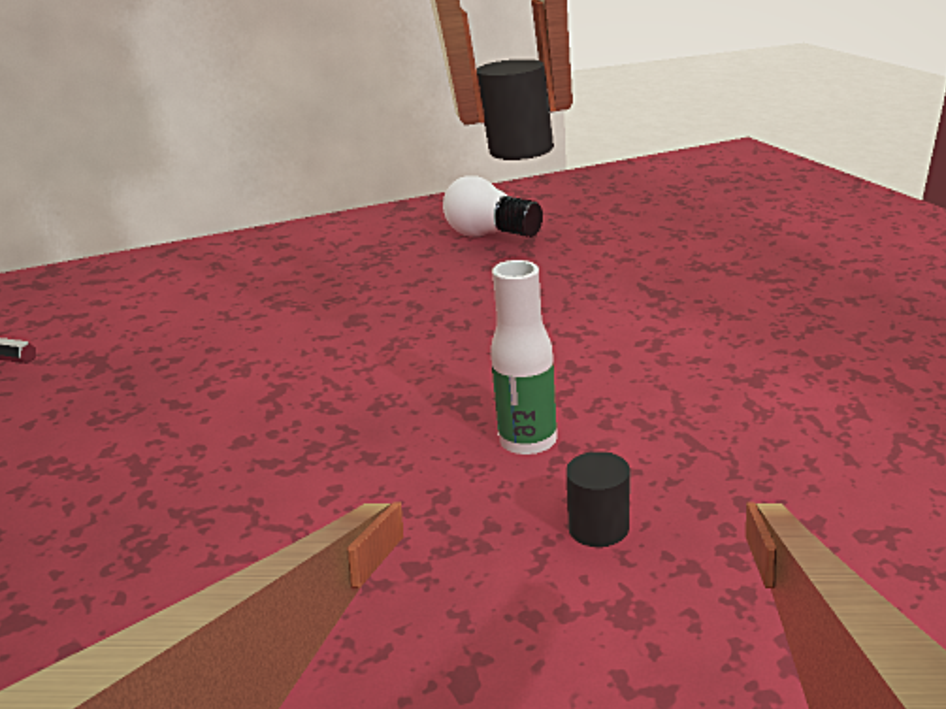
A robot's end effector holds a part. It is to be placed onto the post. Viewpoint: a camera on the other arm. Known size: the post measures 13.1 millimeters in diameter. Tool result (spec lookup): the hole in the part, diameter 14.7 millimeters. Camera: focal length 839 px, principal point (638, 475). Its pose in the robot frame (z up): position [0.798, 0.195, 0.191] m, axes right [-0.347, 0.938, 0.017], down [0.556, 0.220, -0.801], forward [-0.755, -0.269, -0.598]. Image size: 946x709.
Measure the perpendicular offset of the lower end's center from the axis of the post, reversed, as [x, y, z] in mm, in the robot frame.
[5.9, -1.4, 0.0]

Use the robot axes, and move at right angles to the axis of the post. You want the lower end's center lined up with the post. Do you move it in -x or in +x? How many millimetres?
+x, 5.9 mm

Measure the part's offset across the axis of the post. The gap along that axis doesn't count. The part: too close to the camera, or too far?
Too far

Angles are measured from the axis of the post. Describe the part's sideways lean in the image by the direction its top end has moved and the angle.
Left, 5°

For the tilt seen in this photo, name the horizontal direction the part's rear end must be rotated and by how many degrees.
Right, 5°

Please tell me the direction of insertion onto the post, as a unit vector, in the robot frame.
[0.00, 0.00, -1.00]

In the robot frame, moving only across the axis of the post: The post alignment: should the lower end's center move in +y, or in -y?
-y

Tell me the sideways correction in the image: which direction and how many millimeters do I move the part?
Left, 4.0 mm

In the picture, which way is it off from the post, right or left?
right

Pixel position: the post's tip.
(515, 269)

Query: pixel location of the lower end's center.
(521, 150)

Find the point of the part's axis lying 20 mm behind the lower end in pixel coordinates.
(510, 68)

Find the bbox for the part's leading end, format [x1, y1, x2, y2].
[489, 140, 553, 160]

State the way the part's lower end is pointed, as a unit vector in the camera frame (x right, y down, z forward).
[0.06, 0.79, 0.61]

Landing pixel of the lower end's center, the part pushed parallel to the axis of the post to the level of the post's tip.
(529, 262)

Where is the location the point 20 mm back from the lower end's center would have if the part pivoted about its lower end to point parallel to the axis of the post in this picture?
(516, 68)
